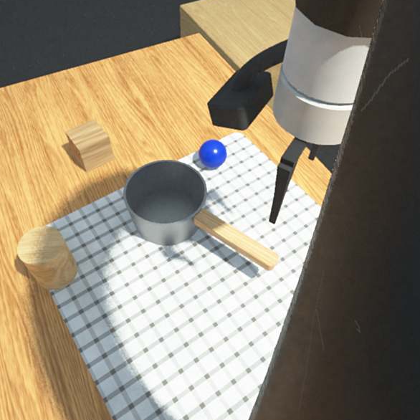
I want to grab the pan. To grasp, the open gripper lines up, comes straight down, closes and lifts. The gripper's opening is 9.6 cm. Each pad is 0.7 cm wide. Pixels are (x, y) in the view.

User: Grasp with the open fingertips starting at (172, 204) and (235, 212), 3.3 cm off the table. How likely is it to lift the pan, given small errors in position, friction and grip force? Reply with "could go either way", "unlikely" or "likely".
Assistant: likely
